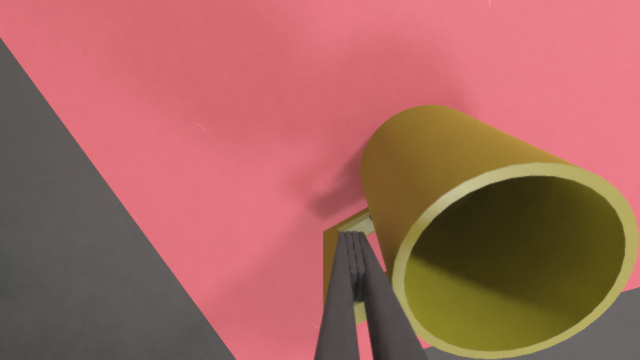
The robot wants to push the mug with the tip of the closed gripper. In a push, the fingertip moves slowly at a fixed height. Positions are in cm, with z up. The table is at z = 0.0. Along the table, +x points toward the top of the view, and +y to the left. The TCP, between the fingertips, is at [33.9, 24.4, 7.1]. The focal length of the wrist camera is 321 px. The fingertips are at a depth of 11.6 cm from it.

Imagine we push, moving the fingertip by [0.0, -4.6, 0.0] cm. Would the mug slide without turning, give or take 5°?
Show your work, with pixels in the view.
The push goes from [350, 244] to [478, 245].
In the view, it goes mostly right.
The center of mass is at [435, 206]. Projected to the push's height, it's at [463, 245].
The push's line passes through the center of mass.
Pushing right, through the center of mass, slides it with almost no turn.
Answer: Yes.

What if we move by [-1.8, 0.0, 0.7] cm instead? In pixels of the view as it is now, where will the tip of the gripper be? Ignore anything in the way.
[350, 298]
